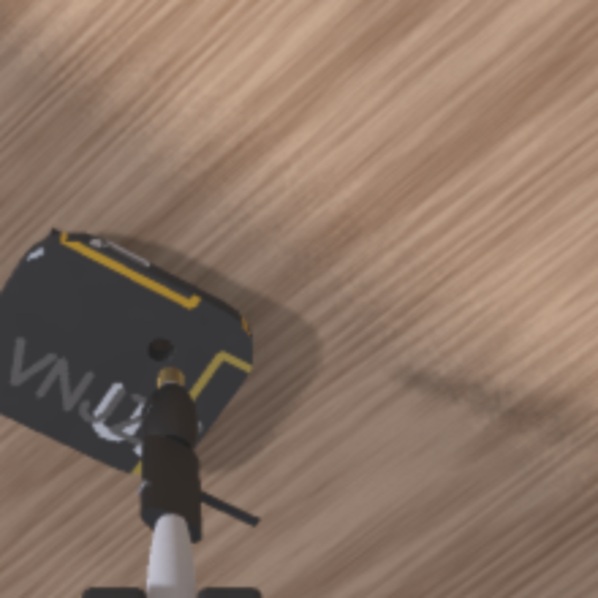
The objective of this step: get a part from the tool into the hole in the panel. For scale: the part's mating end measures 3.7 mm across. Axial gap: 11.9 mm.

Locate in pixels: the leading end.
[170, 376]
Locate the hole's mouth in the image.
[161, 350]
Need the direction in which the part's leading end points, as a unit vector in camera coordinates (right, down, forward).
[-0.01, -0.39, 0.92]
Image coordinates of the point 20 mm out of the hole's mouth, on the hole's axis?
[159, 430]
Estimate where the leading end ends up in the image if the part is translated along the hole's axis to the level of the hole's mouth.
[170, 331]
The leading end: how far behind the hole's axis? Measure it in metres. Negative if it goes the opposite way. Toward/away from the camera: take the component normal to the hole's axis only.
-0.003
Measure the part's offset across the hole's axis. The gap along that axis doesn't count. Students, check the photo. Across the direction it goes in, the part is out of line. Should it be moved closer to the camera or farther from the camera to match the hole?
Farther
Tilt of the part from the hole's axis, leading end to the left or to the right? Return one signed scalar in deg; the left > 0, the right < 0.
0
